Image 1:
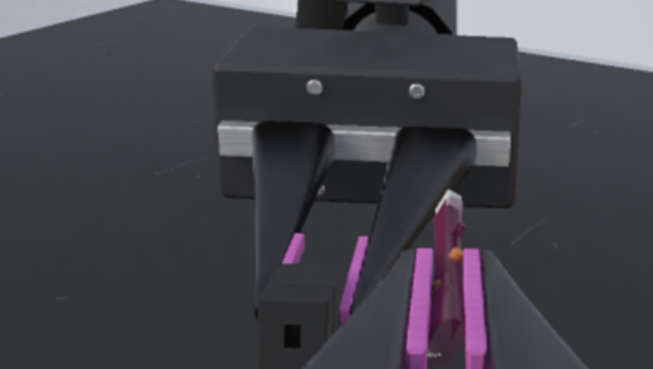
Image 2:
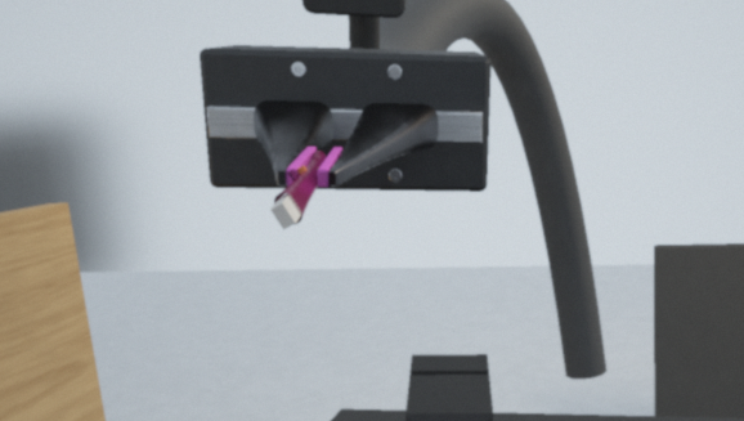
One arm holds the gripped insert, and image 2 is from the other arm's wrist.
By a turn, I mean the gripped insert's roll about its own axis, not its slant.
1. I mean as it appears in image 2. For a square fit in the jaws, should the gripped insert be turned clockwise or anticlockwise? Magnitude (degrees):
30° clockwise
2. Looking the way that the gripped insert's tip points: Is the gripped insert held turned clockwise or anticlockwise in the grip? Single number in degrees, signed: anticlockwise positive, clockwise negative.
-30
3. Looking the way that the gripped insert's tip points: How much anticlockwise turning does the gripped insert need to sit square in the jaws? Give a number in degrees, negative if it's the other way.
30
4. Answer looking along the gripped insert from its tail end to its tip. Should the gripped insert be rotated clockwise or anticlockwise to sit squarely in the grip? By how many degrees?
30° anticlockwise
